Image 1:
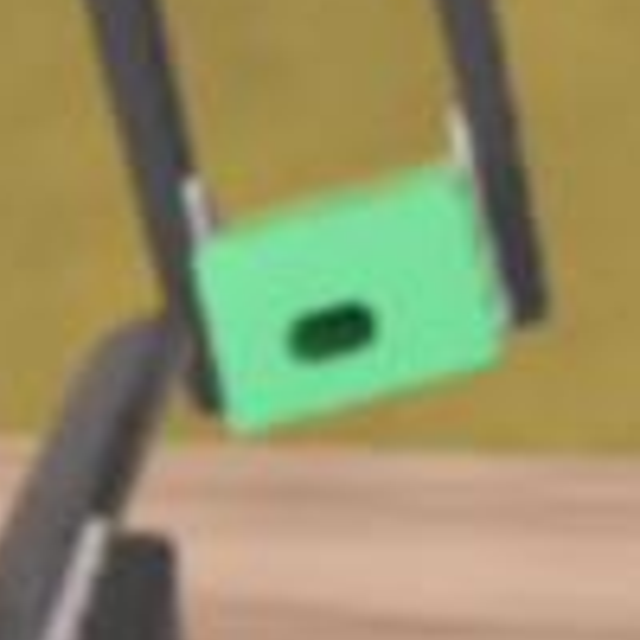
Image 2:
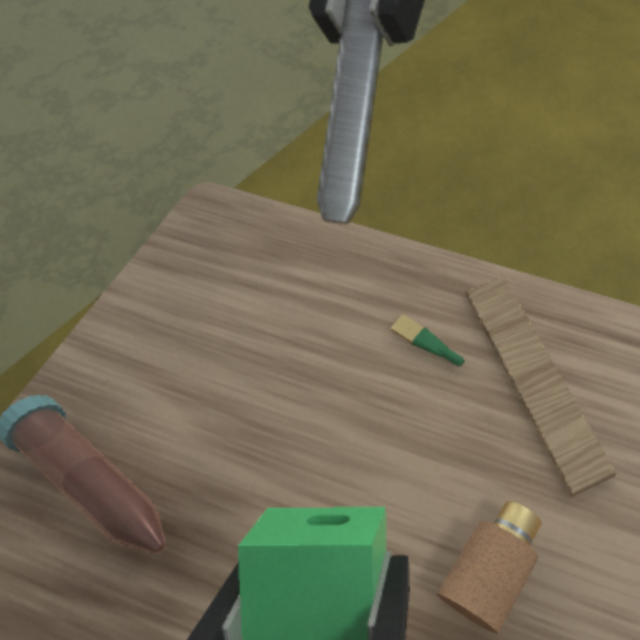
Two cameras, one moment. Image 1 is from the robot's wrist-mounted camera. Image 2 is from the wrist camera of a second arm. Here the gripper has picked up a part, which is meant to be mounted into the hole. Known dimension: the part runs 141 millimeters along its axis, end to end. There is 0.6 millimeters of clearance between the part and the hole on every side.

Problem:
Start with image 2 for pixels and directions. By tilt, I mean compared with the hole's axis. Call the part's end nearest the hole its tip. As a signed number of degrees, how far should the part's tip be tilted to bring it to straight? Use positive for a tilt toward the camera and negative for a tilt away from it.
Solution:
-14°
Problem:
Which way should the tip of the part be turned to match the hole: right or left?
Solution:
Right
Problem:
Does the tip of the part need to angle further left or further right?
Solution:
Further right
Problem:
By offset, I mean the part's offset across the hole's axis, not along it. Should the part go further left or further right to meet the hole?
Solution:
left
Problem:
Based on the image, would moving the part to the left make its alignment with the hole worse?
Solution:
No
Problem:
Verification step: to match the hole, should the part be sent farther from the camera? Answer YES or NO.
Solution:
YES
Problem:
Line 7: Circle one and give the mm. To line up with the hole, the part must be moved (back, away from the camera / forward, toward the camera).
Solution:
Back, away from the camera, 12.5 mm
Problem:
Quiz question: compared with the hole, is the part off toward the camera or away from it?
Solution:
Toward it
